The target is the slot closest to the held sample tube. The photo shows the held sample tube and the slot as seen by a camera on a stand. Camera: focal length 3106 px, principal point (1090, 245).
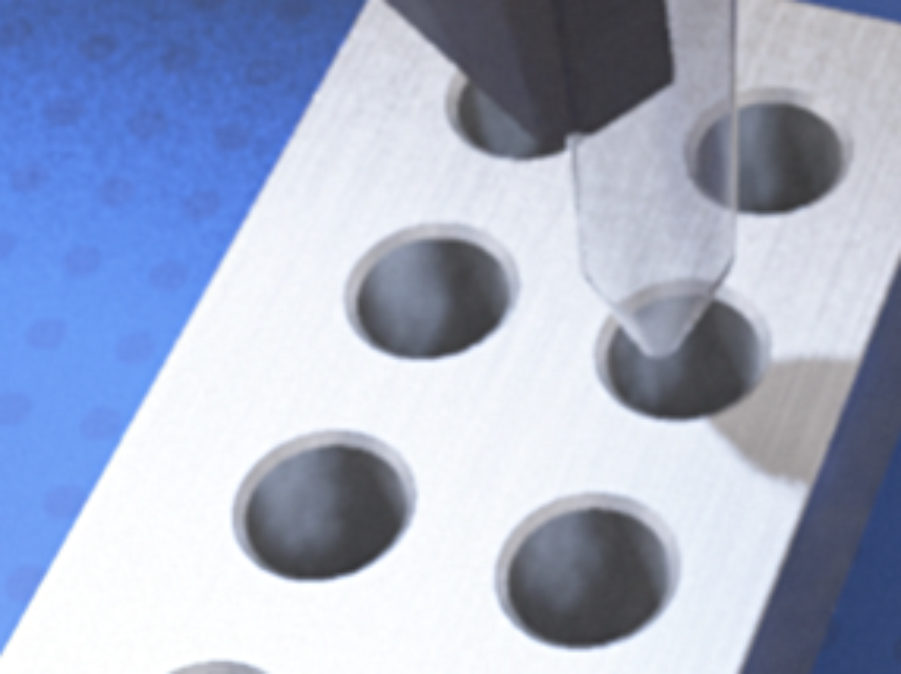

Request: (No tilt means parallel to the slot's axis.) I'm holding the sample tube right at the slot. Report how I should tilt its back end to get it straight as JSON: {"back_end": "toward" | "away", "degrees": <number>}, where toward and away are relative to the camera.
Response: {"back_end": "toward", "degrees": 4}
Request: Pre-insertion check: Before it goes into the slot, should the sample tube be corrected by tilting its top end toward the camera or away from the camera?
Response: Its top end should be tilted 4° toward the camera.
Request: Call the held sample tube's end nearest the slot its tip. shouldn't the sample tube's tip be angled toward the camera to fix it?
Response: no
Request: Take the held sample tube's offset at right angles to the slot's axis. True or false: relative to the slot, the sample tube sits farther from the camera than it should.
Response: False
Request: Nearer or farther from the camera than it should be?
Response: nearer
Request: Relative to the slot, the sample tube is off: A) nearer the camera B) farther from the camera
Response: A
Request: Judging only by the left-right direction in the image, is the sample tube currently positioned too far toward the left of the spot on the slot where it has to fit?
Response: Yes
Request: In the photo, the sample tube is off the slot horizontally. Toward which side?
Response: The left side
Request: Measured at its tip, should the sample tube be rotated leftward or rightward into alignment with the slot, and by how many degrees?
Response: Rightward, 4°
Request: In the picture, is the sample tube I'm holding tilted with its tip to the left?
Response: Yes
